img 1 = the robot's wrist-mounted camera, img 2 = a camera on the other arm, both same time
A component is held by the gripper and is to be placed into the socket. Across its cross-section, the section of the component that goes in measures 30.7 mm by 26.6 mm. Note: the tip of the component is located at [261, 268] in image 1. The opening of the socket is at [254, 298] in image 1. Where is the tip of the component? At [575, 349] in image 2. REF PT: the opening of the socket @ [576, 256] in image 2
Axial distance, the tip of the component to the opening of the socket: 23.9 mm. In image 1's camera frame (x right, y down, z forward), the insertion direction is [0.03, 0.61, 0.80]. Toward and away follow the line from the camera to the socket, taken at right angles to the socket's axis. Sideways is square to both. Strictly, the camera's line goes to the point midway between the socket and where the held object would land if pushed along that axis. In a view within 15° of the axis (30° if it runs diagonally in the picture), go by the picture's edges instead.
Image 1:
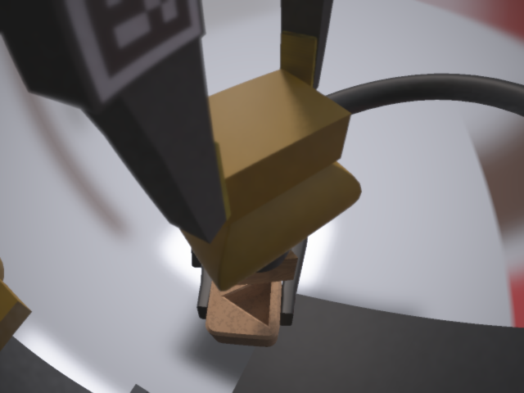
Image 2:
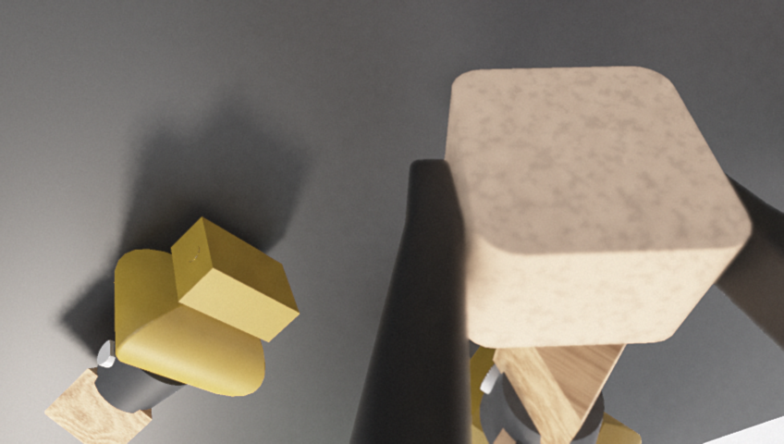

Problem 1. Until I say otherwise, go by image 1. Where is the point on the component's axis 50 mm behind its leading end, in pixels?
[259, 214]
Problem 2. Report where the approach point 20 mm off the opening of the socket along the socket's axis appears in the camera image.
[253, 287]
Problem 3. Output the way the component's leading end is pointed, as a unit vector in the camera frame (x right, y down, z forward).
[0.03, 0.61, 0.80]
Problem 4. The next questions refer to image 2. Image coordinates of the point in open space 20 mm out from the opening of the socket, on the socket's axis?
[555, 306]
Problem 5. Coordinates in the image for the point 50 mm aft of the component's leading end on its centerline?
[533, 427]
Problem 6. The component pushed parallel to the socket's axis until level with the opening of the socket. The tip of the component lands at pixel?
[605, 293]
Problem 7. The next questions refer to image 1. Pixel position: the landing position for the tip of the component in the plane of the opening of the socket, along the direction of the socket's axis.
[262, 284]
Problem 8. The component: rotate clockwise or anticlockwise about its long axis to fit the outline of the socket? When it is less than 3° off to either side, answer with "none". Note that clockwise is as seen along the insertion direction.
clockwise
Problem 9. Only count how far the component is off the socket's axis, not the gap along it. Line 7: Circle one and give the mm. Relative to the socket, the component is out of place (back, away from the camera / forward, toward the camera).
Back, away from the camera, 8.8 mm
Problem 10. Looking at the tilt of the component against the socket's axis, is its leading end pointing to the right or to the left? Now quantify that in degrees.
0°
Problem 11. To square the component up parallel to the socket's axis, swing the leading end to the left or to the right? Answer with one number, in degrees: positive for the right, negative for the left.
0
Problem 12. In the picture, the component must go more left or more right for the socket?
More left
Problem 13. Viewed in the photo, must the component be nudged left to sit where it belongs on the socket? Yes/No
Yes
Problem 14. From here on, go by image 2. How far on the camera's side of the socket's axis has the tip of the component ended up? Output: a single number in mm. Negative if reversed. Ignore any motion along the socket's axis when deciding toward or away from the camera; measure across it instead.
5.9
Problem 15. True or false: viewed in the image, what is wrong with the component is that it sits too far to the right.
True
